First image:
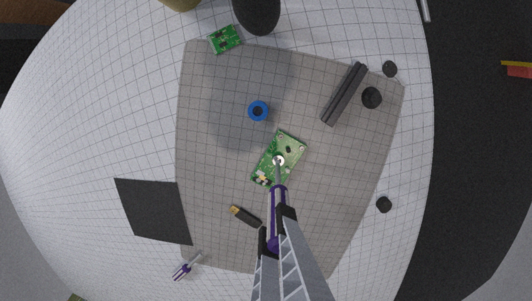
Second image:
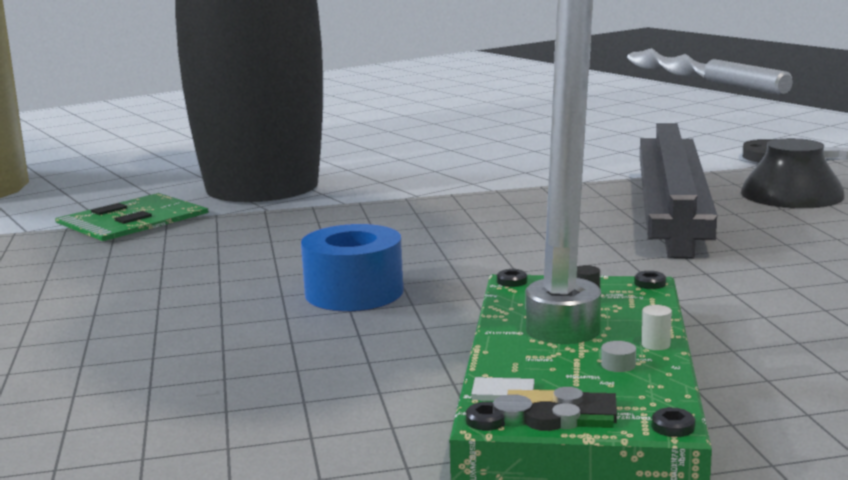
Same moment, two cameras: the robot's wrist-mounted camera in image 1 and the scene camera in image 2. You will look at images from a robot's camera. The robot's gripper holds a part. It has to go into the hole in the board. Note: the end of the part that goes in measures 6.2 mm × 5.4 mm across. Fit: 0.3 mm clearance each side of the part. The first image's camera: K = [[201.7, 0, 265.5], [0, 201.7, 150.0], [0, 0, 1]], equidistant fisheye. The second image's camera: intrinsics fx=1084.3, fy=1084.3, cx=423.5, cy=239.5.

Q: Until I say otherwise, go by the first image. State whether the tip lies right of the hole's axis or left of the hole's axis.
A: left
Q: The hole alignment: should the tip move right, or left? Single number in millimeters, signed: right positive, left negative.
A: 1
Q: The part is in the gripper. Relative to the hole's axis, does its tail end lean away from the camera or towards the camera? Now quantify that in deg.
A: 6° away
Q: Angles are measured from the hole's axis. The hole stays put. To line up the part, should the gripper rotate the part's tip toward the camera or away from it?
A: Rotate the tip 6° away from the camera.
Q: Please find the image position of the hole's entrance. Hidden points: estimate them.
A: [278, 161]
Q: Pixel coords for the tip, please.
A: [277, 161]
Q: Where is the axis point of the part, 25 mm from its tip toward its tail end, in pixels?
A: [277, 171]
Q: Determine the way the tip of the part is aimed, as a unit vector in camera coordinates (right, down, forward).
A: [0.03, -0.40, 0.91]
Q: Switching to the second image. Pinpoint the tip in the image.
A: [559, 288]
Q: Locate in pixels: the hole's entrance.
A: [563, 289]
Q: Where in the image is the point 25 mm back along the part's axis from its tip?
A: [566, 166]
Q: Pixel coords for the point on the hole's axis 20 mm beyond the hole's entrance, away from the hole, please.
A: [563, 189]
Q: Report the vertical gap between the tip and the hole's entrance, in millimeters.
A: 0
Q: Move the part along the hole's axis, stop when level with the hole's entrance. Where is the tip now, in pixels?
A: [559, 290]
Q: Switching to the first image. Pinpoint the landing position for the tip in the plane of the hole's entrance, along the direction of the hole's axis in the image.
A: [277, 161]
